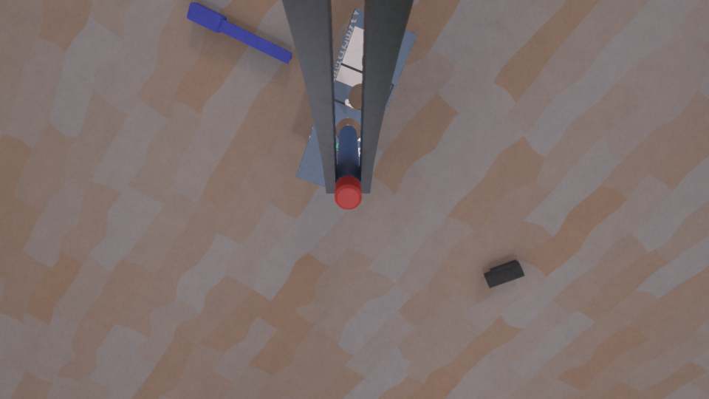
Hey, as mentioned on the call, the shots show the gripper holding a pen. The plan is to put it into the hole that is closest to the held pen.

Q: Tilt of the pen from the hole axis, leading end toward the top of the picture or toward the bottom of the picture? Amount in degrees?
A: 0°
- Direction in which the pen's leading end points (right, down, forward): [-0.01, -0.40, 0.92]
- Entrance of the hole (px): [348, 131]
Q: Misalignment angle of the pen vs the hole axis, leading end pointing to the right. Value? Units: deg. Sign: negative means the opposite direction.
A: -2
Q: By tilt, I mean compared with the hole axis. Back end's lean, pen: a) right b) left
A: a
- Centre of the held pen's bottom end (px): [348, 124]
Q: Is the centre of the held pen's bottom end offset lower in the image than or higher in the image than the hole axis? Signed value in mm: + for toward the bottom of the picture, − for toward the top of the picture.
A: -6.3
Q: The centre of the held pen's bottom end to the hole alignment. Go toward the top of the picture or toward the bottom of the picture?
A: Down
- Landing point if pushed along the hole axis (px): [348, 120]
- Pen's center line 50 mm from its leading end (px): [348, 149]
